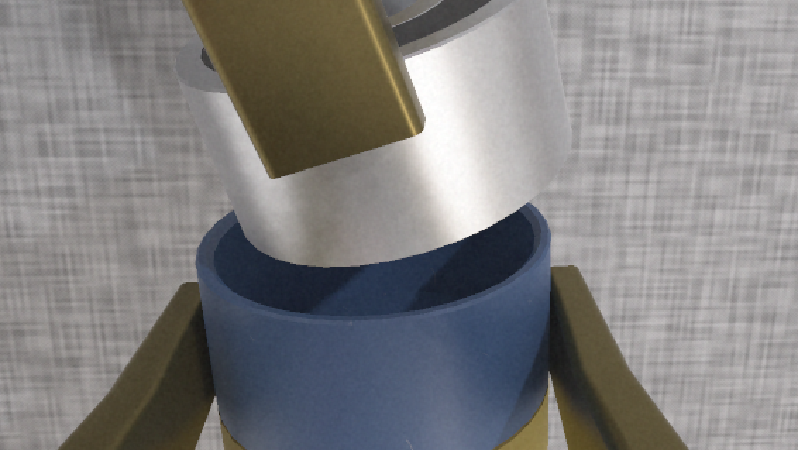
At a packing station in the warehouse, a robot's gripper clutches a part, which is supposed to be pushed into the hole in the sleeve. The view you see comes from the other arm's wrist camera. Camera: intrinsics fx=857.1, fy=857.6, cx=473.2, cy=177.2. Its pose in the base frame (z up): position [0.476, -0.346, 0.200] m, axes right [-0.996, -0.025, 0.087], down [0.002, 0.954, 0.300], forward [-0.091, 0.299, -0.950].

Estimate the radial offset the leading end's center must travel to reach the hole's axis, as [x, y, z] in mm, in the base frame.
[4.6, -0.2, -5.9]

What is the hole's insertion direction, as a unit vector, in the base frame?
[-0.05, 1.00, -0.06]

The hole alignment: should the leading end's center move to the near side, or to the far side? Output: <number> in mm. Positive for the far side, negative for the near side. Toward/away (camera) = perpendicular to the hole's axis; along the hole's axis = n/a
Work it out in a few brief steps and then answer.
Leading end at (404, 164), hole at (376, 231)
Gap along the axis ≈ 12.3 mm
Pushed straight in, it lands at (408, 247)
Its miss has a component of 18.4 px to the near side
Scale that way ≈ 3.04 px/mm
Offset = 18.4 / 3.04 = 6.1 mm
Answer: 6.1

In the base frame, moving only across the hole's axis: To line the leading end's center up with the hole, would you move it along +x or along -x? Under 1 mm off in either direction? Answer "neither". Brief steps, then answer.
Move right ≈ -4.4 mm, along [-1.00, -0.05, -0.03]
Move to the far side ≈ 6.0 mm, along [0.03, -0.06, -1.00]
x: -4.4 × -1.0 + 6.0 × 0.03 = 4.6 mm
Answer: +x

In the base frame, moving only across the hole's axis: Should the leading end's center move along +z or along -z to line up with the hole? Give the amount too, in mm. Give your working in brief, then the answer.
Move right ≈ -4.4 mm, along [-1.00, -0.05, -0.03]
Move to the far side ≈ 6.0 mm, along [0.03, -0.06, -1.00]
z: -4.4 × -0.03 + 6.0 × -1.0 = -5.9 mm
Answer: -z, 5.9 mm

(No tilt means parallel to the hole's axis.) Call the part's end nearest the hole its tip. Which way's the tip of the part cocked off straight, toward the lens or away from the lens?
Away

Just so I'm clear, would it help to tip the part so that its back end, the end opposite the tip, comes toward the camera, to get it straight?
No

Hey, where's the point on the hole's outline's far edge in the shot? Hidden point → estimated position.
(375, 175)

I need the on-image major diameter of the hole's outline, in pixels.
321 px

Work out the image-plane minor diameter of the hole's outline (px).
135 px

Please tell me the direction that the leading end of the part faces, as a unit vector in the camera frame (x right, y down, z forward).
[0.23, 0.85, 0.47]

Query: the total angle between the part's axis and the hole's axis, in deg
14 degrees
